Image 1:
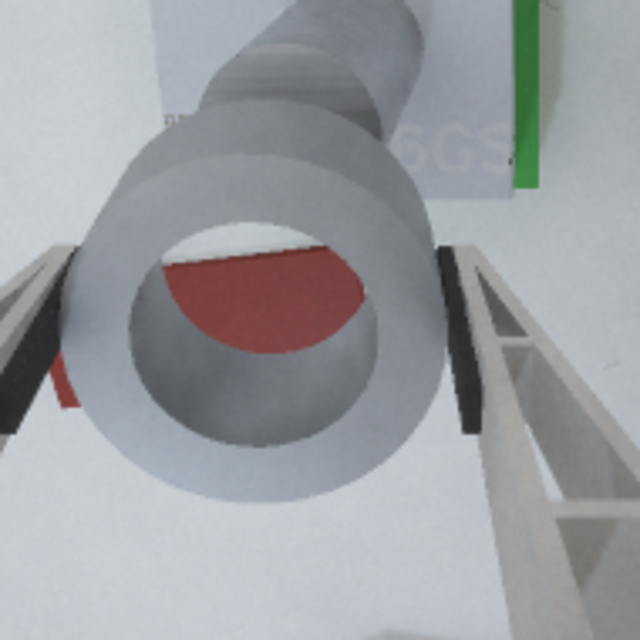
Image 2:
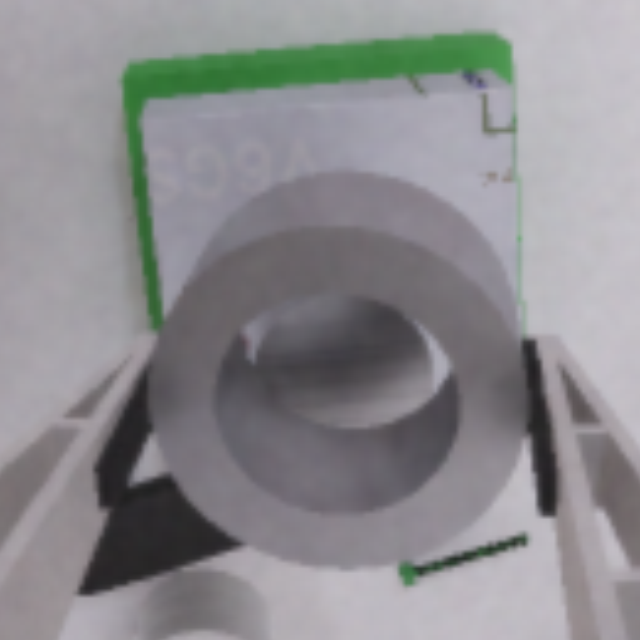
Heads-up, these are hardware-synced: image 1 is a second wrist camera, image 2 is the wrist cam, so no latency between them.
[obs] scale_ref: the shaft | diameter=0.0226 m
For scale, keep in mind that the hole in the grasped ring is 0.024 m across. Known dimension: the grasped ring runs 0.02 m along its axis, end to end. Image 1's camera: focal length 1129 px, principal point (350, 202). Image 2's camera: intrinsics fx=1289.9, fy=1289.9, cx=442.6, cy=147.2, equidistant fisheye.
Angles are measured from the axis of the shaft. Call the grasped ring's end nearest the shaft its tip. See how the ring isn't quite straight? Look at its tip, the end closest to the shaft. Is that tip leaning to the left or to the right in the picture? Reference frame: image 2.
Right
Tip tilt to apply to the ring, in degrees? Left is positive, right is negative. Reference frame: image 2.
+9°
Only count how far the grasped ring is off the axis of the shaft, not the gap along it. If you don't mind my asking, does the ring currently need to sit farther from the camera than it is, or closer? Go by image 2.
farther
